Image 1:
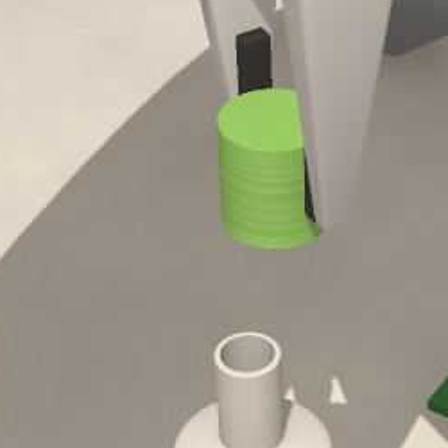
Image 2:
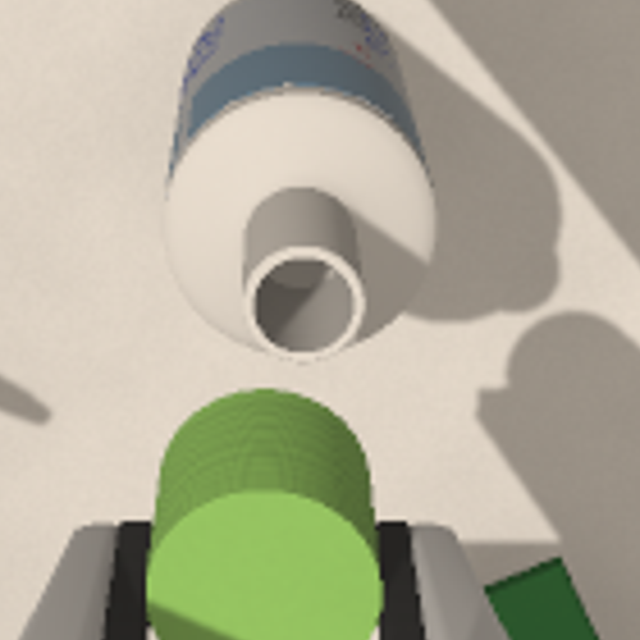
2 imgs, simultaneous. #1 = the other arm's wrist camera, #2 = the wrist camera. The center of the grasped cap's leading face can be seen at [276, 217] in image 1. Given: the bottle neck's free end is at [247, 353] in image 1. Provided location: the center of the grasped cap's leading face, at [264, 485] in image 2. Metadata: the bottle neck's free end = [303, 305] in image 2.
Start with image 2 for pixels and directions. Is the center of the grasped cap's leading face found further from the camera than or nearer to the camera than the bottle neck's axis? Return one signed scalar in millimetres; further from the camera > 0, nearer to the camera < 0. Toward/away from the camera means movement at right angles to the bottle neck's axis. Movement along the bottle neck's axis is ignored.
4

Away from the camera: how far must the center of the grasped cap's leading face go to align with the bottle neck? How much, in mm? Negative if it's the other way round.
-4

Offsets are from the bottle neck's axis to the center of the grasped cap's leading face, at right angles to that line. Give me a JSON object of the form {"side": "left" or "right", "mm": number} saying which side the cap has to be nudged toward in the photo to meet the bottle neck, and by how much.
{"side": "right", "mm": 3}

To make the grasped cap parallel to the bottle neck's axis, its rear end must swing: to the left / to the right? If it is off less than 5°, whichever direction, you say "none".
none

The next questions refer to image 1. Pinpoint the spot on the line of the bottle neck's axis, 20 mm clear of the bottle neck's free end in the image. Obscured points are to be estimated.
[241, 251]

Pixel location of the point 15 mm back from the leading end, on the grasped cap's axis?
[274, 129]

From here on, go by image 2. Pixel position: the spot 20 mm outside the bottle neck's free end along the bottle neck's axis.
[308, 398]

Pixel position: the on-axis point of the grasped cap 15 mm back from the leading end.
[263, 585]

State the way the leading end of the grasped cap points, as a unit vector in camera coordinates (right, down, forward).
[0.01, -0.44, 0.90]

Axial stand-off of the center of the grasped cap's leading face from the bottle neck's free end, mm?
27 mm

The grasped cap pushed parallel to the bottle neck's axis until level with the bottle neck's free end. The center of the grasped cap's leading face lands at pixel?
[264, 351]

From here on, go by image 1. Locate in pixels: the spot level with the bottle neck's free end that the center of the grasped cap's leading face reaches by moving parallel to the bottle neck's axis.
[281, 356]
